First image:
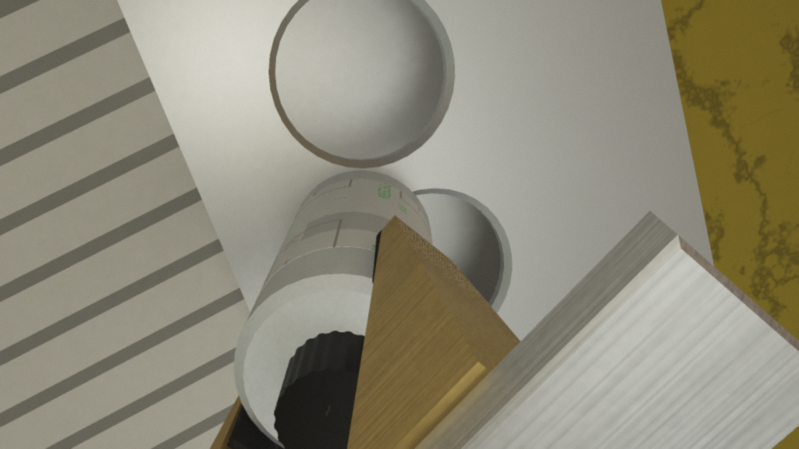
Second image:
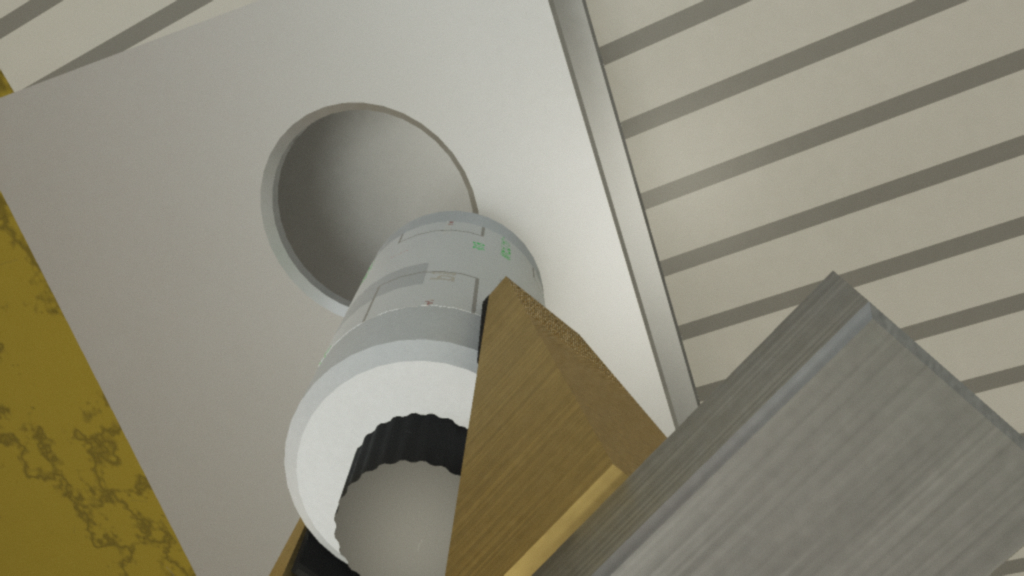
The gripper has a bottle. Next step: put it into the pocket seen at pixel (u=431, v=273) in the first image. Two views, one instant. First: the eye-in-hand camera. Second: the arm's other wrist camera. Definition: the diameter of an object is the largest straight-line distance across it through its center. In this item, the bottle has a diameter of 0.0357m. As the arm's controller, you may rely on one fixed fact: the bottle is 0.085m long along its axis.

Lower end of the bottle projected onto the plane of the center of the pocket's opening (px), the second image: [461, 286]
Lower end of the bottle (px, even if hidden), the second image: [455, 294]

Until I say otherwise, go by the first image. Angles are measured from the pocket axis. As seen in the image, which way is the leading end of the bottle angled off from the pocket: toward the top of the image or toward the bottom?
top

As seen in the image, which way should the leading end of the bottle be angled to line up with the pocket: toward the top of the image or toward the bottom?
bottom
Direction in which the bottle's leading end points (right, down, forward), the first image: [0.00, -0.31, 0.95]
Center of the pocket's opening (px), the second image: [367, 219]
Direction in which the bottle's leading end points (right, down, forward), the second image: [0.00, -0.31, 0.95]
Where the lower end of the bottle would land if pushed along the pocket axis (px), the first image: [359, 231]
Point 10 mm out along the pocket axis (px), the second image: [348, 234]
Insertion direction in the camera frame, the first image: [-0.23, -0.23, 0.95]

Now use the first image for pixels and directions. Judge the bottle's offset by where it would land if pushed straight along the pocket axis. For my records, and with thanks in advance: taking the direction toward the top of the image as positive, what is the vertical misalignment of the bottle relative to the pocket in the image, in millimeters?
+13.2 mm

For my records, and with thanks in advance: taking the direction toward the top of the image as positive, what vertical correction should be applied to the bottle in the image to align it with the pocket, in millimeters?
-13.2 mm

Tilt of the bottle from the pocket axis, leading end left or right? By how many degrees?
13° right

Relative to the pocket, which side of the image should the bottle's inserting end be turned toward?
Left
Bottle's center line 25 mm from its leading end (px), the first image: [357, 270]
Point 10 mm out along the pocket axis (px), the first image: [441, 284]
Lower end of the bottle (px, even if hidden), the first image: [362, 234]
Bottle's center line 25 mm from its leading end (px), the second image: [447, 338]

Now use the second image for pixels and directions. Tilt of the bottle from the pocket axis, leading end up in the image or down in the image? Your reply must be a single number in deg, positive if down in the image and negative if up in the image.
5

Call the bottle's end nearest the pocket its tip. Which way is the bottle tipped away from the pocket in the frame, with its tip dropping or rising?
dropping
